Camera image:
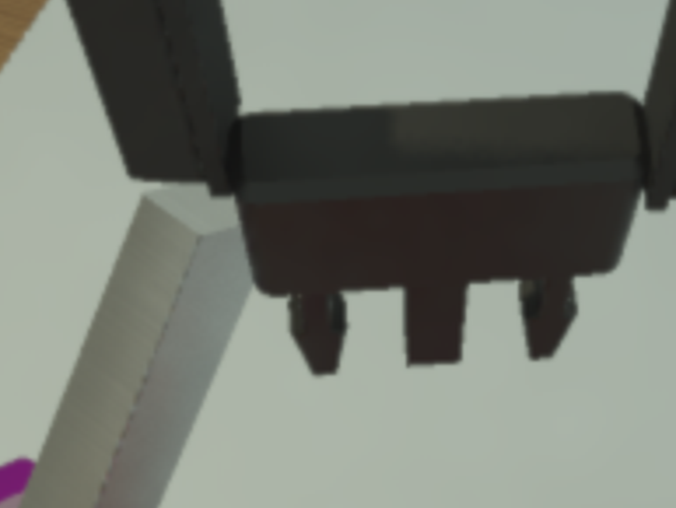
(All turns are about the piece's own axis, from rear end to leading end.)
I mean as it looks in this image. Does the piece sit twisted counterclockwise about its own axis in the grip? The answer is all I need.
Yes
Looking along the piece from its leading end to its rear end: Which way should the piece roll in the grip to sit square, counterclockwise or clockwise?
Counterclockwise
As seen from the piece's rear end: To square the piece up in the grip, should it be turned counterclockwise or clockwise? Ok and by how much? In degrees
Clockwise, 7 degrees
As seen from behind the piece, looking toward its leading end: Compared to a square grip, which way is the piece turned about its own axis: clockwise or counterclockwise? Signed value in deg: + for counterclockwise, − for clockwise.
7
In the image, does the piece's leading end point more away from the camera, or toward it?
Away
